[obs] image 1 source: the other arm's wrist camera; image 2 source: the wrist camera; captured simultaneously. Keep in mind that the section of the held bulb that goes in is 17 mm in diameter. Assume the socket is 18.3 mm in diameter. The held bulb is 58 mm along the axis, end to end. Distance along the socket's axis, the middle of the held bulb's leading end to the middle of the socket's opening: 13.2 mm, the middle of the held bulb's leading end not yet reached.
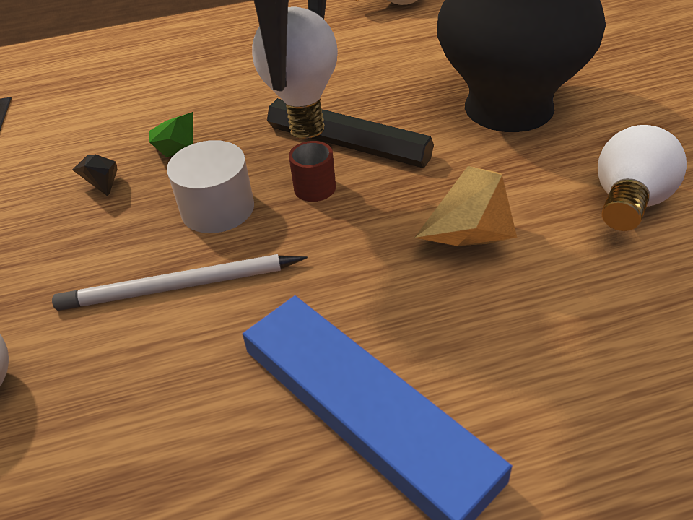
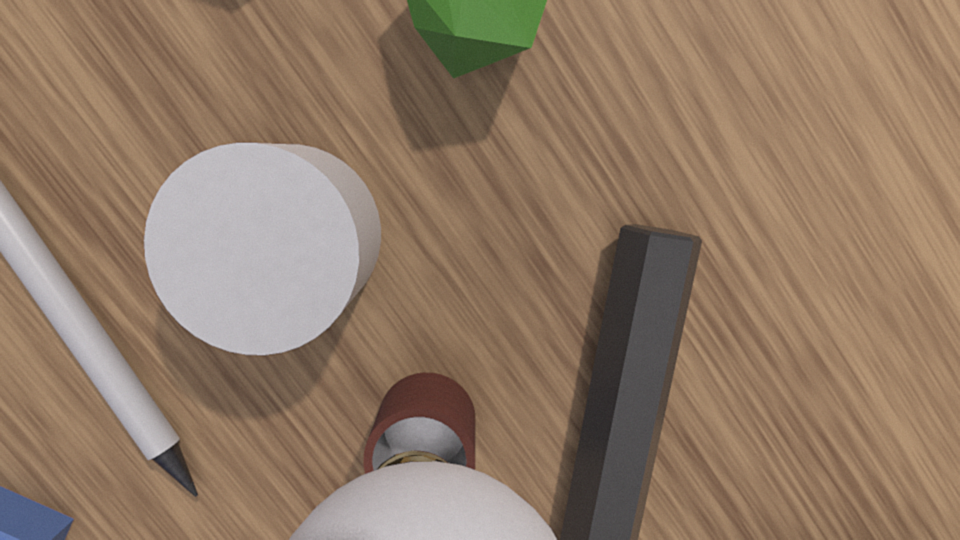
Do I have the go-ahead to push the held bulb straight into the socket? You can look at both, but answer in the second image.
No. Swing the held bulb's back end 5° left and 6° away from the camera, pivoting on its leading end. Then slide it straight in.
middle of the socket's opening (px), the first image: (310, 153)
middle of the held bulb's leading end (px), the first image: (307, 131)
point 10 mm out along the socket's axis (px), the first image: (308, 137)
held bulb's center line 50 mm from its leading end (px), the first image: (291, 28)
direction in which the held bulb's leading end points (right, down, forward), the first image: [0.11, 0.79, 0.60]
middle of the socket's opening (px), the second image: (419, 461)
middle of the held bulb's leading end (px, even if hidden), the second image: (414, 494)
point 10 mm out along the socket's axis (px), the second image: (415, 486)
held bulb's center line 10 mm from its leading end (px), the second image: (416, 519)
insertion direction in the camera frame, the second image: [0.00, -0.17, 0.99]
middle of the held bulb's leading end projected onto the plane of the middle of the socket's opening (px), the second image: (420, 461)
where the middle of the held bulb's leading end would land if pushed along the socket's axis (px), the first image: (310, 153)

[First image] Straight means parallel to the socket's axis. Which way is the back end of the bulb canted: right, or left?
It's canted left.

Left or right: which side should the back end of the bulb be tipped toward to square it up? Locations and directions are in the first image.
Right
